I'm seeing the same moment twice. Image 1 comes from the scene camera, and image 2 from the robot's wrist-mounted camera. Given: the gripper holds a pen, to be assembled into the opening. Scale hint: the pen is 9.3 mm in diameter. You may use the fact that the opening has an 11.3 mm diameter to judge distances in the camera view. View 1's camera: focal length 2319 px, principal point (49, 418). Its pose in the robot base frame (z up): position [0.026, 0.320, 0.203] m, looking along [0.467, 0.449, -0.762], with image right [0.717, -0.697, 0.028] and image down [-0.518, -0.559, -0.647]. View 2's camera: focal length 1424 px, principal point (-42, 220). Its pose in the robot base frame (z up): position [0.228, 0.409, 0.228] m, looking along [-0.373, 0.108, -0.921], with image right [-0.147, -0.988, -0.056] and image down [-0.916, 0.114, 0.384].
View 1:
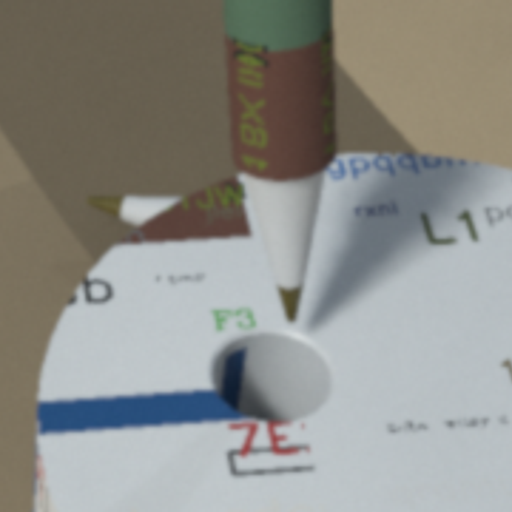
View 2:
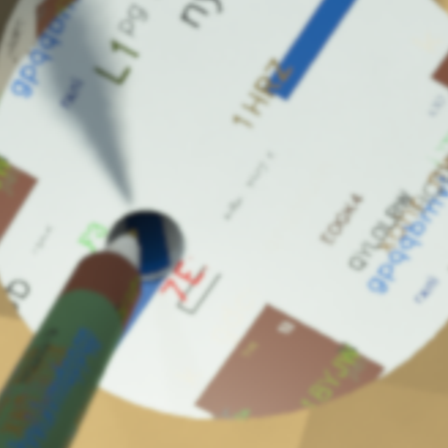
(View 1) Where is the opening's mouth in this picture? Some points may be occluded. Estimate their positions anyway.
(272, 374)

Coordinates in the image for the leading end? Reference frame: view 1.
(291, 319)

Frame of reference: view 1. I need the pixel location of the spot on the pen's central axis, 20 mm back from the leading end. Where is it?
(283, 136)

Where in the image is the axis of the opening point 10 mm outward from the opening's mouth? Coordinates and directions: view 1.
(283, 301)

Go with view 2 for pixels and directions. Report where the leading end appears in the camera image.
(133, 233)

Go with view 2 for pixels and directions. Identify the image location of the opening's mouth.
(145, 246)

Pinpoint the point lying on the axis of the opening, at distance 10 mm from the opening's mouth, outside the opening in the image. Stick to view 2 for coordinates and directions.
(149, 275)

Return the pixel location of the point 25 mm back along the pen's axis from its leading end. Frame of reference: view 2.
(95, 304)

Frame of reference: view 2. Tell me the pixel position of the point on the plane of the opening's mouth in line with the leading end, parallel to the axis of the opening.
(132, 223)

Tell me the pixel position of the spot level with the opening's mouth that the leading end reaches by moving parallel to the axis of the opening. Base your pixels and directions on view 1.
(287, 345)

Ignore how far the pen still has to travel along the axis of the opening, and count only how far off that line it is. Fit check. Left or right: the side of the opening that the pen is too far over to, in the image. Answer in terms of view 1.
Right

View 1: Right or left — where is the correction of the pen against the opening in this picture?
Left

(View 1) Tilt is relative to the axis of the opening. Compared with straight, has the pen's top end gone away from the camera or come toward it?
Away

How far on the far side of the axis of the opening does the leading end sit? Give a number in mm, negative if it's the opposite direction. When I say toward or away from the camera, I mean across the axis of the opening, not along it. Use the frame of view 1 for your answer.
3.9

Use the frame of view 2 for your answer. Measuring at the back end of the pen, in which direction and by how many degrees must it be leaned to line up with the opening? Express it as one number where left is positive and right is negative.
-14°

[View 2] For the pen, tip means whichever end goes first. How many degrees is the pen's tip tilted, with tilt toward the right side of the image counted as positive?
14°
